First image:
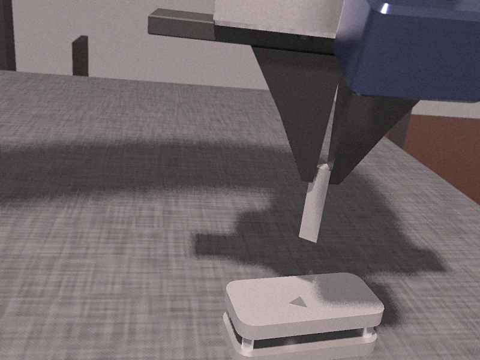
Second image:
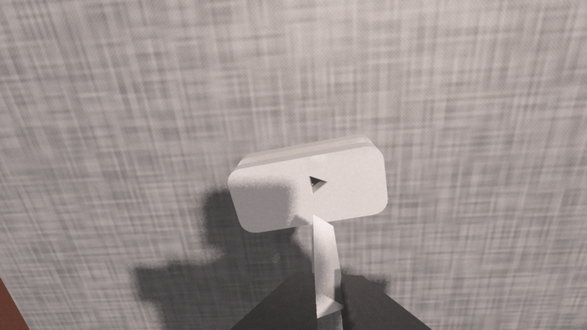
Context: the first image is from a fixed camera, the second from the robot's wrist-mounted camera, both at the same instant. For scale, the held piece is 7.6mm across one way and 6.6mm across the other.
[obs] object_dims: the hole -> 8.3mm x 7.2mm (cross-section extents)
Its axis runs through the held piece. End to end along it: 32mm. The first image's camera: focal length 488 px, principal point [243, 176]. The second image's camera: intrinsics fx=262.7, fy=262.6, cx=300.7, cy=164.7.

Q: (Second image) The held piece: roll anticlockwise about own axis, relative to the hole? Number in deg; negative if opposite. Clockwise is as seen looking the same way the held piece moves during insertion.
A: -13
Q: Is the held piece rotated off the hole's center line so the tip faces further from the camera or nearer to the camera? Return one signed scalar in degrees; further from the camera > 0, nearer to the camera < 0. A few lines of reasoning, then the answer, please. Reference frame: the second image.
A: Tip at [319, 225]
30 mm back along its center line: [324, 299]
If it were straight, that would be at [325, 304]
The difference has a component of 4.2 px nearer to the camera
At about 3.68 px/mm, that's 4.2 / 3.68 = 1.1 mm
Its back end leans asin(1.1 / 30) = 2° that way, so its tip points further from the camera
Answer: 2
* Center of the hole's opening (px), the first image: [298, 301]
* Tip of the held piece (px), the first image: [309, 237]
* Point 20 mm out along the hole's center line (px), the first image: [305, 261]
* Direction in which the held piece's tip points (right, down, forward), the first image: [-0.11, 0.91, 0.40]
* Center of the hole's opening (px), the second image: [316, 184]
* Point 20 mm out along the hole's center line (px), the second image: [317, 206]
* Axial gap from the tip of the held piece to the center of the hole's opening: 31.2 mm
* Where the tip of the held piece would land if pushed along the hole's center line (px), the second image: [316, 185]
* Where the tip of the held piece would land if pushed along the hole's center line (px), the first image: [298, 300]
